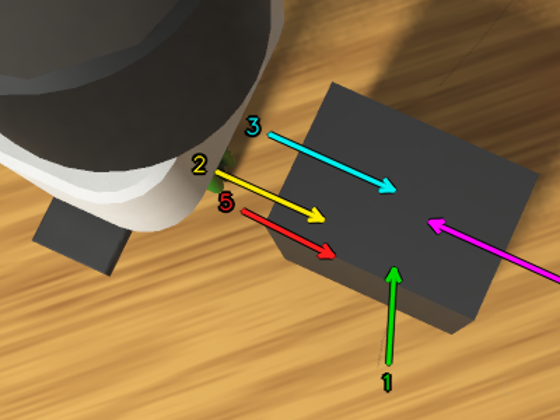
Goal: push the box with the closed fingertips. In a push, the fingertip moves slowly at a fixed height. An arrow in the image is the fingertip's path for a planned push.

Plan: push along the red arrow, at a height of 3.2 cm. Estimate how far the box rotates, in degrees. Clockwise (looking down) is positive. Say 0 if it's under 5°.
-14

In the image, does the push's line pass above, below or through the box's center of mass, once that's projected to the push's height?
Below it

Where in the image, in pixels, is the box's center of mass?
(398, 221)

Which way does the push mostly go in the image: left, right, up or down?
right

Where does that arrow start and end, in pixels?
From (243, 211) to (332, 255)
